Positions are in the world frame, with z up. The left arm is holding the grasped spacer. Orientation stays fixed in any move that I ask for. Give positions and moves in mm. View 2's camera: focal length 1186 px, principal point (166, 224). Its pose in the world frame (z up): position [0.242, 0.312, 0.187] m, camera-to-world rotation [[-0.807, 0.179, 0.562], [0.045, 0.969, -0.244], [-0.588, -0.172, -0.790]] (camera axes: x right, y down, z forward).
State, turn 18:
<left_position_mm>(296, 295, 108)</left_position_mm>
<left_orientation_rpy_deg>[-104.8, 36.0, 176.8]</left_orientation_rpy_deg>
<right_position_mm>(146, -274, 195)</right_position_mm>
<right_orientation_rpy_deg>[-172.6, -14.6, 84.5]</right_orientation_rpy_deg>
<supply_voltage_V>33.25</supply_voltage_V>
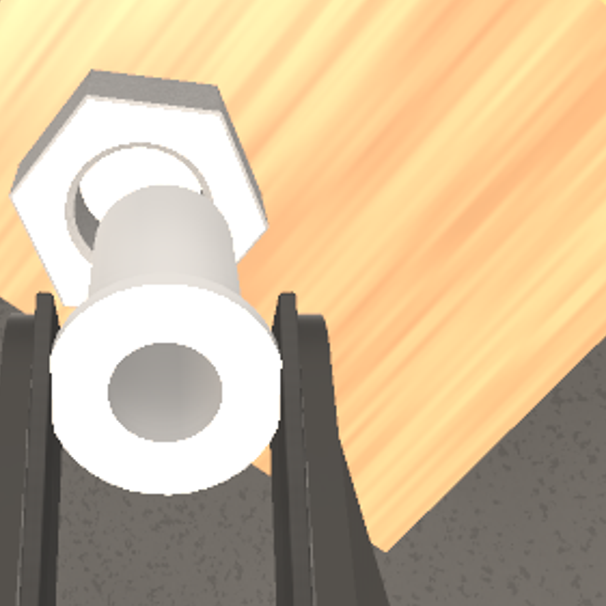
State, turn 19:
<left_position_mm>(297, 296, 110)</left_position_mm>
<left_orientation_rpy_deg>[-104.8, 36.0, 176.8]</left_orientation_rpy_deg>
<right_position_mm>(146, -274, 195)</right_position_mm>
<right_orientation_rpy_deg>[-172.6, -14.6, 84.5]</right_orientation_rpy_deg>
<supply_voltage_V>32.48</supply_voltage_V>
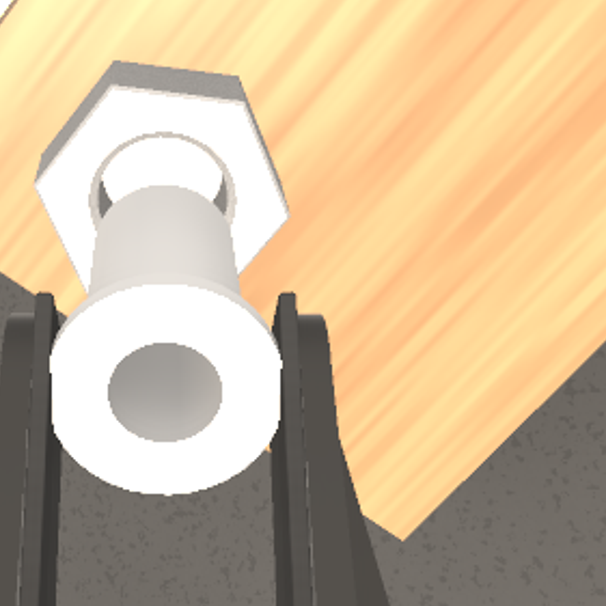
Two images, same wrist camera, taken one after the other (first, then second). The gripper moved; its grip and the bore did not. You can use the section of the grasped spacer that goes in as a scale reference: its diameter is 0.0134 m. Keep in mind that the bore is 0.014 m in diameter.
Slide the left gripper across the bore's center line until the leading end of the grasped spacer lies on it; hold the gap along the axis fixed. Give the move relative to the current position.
(0, 0, 0)

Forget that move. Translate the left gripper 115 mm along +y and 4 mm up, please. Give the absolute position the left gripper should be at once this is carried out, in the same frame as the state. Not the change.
(297, 411, 114)

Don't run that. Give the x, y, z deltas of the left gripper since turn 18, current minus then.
(1, 1, 2)
